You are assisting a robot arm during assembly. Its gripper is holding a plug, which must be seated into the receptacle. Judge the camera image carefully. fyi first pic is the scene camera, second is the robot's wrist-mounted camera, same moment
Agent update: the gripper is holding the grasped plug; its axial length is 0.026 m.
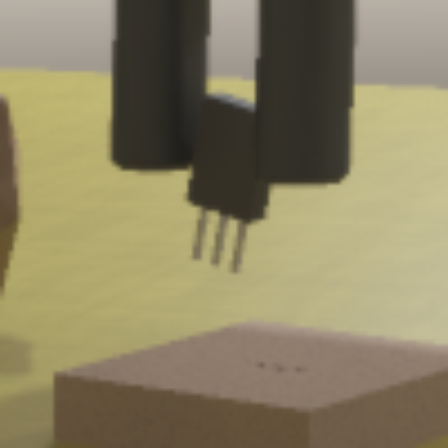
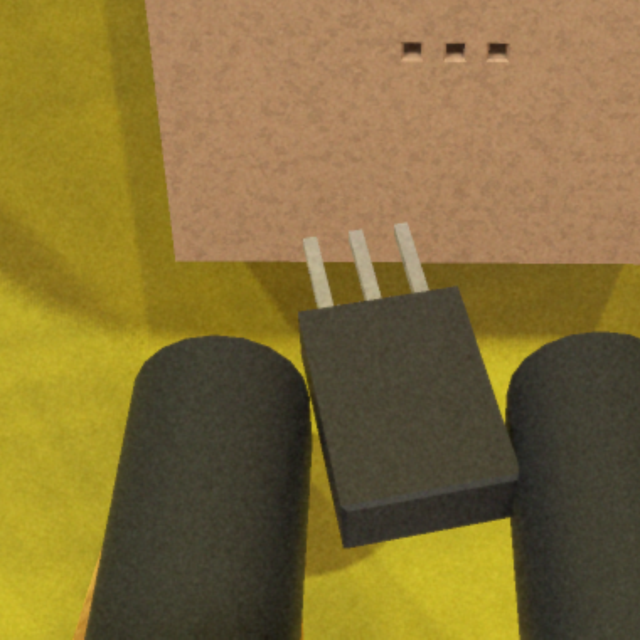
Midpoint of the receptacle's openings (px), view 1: (279, 367)
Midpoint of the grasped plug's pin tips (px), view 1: (215, 265)
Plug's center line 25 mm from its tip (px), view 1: (243, 108)
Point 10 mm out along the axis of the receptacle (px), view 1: (280, 302)
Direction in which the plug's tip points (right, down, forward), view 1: [-0.12, 0.94, 0.32]
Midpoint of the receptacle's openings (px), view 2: (455, 52)
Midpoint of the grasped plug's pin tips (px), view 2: (355, 235)
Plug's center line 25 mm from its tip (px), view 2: (429, 503)
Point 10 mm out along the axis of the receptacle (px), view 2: (459, 128)
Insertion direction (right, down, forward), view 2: [-0.01, -0.64, 0.77]
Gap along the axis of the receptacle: 15.7 mm
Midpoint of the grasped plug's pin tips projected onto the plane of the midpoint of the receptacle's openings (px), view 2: (359, 107)
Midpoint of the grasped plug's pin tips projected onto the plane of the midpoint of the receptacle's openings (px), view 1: (214, 367)
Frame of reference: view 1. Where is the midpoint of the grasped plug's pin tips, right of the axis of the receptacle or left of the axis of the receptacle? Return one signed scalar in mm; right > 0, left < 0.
-9.8
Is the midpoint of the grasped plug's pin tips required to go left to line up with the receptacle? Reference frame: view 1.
No
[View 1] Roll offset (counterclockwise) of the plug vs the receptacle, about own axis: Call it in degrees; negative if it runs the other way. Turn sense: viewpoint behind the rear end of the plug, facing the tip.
+1
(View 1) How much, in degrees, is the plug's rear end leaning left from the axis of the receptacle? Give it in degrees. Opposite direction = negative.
-9
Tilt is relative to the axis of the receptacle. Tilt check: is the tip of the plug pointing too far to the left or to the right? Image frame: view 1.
left
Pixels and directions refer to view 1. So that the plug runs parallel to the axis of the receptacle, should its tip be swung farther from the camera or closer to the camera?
Closer
